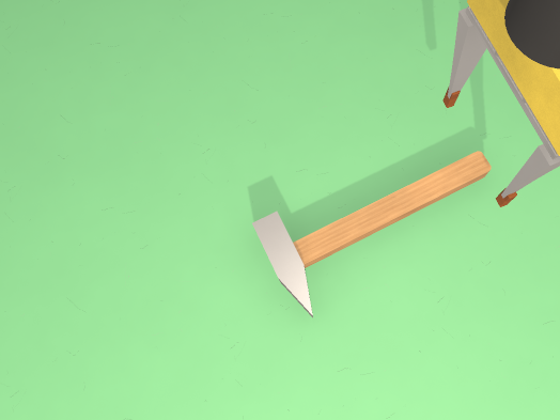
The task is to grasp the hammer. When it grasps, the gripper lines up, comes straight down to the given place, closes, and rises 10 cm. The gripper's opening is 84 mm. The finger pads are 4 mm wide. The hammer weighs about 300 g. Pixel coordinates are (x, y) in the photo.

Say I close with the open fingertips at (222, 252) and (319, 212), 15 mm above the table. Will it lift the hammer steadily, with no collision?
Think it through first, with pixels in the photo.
Way in: clear.
The fingers overlap it by 7 mm from their tips.
Width at the pads: 22 mm
Once gripped, the pads press on it head-on.
Weight: about 300 g
Center of mass: (297, 251), 27 mm horizontally from the middle of where it's gripped
The pads can hold that.
Answer: Yes.
